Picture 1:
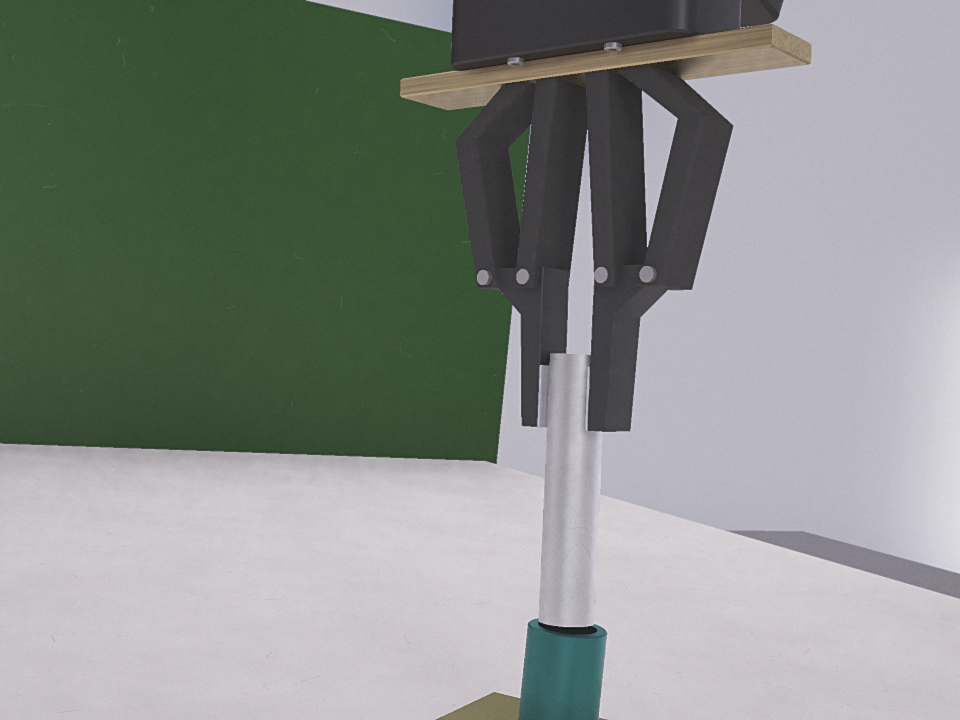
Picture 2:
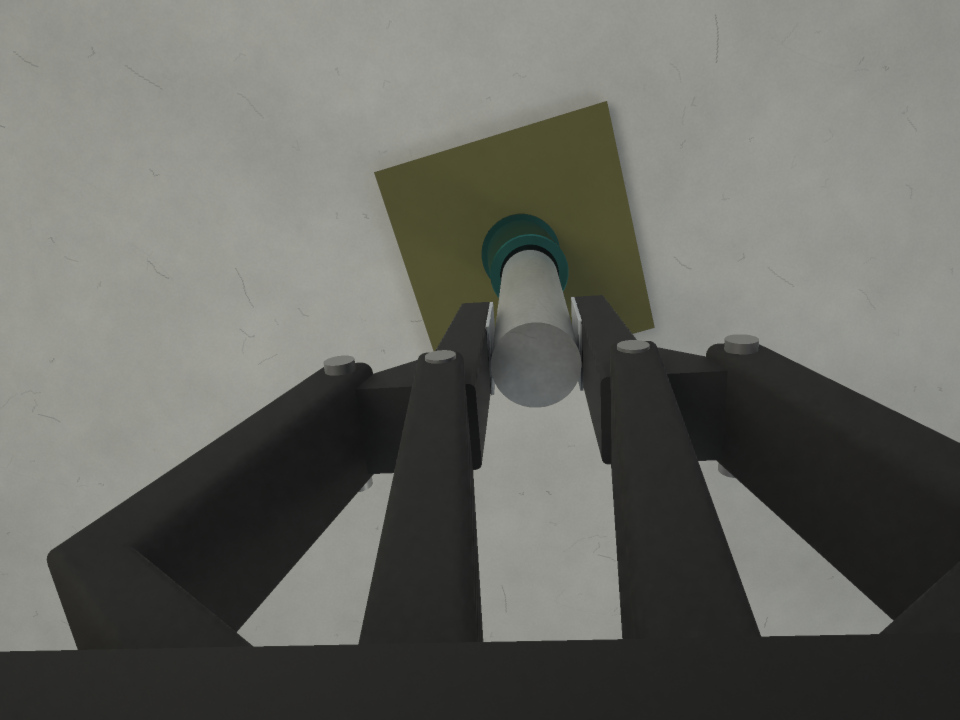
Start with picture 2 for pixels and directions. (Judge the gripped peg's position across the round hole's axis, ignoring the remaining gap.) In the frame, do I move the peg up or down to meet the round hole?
up

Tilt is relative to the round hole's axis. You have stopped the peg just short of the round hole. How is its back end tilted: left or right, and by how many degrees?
Left, 4°

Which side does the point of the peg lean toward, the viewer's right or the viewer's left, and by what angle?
The viewer's right, 4°
